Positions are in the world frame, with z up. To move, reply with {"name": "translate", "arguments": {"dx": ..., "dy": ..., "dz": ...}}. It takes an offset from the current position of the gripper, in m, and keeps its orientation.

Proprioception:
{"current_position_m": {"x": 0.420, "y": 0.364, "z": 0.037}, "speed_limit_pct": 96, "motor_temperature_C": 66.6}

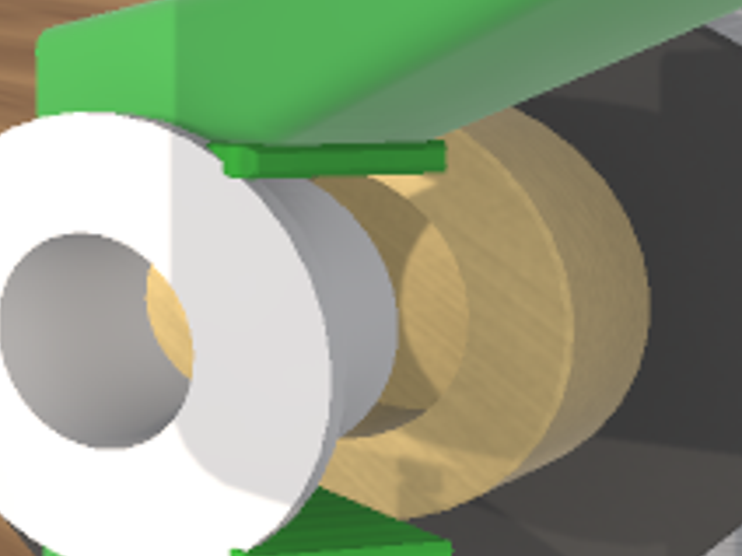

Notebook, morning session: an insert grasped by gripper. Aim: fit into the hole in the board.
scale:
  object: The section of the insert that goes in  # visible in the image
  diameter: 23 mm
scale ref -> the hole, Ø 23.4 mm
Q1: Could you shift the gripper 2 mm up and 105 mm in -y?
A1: {"name": "translate", "arguments": {"dx": 0.000, "dy": -0.105, "dz": 0.002}}
